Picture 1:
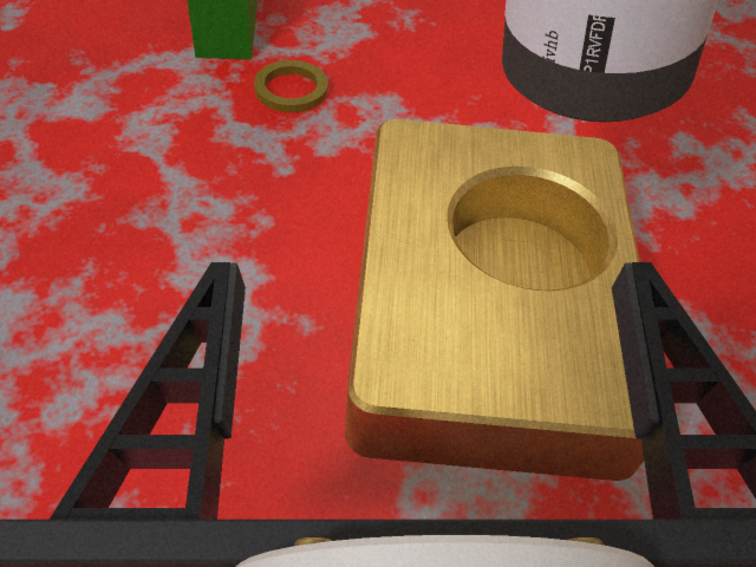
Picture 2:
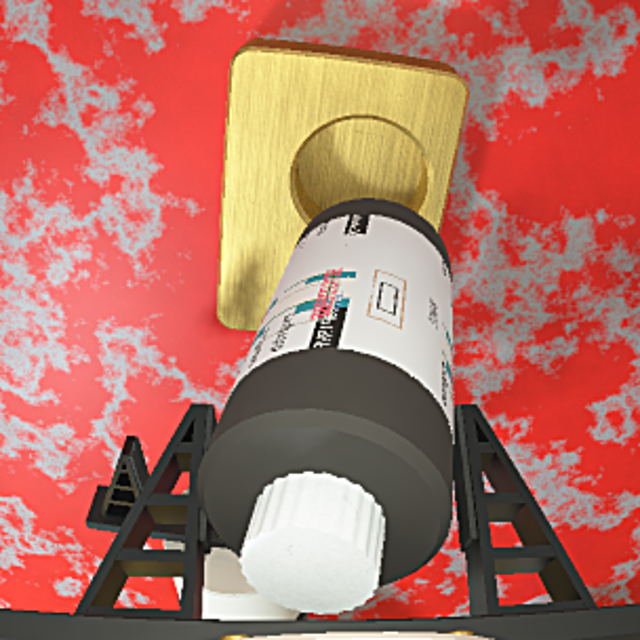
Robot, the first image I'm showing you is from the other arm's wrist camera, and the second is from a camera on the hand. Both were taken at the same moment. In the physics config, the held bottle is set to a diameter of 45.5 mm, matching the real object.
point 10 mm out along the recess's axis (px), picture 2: (362, 193)
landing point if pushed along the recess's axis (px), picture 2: (365, 196)
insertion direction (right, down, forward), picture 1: [-0.07, 0.62, 0.78]
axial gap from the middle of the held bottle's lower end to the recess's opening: 60.3 mm

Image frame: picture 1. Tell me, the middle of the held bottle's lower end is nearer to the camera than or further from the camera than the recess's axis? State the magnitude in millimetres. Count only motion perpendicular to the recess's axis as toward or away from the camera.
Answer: 3.9 mm nearer

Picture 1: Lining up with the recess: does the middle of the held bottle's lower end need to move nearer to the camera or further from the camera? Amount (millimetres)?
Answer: 3.9 mm further
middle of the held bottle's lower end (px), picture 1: (595, 67)
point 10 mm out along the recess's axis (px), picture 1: (539, 201)
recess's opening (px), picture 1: (532, 224)
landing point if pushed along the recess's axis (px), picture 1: (539, 236)

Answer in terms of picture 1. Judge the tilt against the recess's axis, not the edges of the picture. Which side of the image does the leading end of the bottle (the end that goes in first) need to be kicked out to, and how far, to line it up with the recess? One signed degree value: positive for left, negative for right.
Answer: 7°

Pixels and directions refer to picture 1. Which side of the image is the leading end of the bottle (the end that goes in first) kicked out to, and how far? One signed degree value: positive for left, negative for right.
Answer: -7°
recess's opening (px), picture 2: (361, 183)
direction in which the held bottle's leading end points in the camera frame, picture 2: [0.19, -0.64, 0.75]
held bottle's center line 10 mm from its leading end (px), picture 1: (602, 31)
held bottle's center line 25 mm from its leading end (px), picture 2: (363, 311)
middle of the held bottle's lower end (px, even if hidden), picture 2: (372, 269)

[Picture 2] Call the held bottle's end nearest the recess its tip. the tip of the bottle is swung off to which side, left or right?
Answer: right

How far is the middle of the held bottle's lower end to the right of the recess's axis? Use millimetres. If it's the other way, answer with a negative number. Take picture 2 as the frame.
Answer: 1.1

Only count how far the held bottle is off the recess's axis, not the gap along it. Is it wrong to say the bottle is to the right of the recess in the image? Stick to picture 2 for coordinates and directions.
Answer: No
